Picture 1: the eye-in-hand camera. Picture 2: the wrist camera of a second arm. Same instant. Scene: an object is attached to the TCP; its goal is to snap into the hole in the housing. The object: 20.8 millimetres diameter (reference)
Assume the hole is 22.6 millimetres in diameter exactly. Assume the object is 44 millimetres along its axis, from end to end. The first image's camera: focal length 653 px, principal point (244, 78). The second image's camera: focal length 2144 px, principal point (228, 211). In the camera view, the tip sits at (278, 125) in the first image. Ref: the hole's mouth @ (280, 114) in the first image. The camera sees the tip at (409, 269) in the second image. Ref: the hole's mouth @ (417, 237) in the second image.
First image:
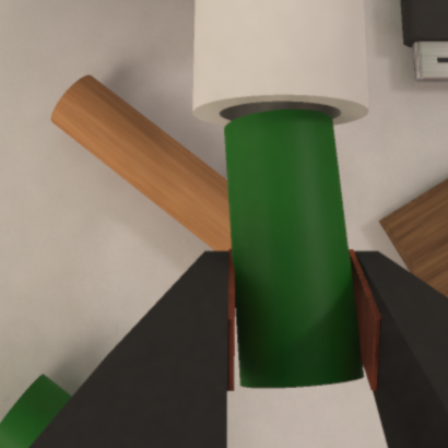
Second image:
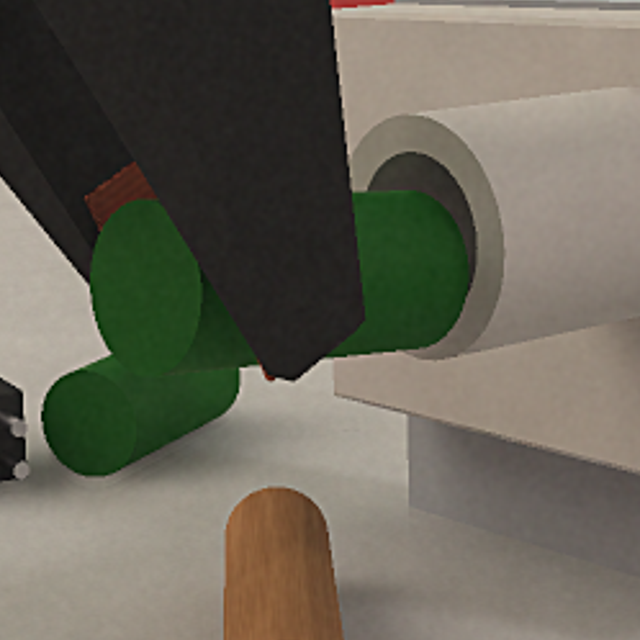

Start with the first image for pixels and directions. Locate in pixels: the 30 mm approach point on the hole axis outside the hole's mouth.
(282, 283)
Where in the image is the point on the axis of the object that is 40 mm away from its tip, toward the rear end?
(299, 352)
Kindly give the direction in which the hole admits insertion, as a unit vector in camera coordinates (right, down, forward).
[0.00, -0.97, 0.25]
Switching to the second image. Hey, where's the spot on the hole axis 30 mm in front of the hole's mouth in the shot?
(234, 269)
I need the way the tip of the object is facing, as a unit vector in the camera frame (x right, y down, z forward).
[0.75, -0.03, 0.66]
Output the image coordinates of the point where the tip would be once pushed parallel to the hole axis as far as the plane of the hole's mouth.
(418, 268)
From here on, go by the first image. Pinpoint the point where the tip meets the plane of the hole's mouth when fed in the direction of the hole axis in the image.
(278, 118)
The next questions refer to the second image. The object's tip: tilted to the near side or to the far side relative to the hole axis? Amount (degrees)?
far side, 5°
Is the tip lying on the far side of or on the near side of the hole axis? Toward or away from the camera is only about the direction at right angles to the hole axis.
far side
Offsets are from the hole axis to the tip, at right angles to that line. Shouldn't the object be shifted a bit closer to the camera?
Yes
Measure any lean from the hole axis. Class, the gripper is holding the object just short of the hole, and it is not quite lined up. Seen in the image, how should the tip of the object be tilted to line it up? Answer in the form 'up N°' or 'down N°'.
up 5°
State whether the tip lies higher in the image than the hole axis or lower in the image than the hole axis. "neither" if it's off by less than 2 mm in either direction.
lower
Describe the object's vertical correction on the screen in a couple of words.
Move it up
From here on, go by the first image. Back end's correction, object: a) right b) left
b
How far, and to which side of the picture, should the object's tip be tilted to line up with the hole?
4° to the right
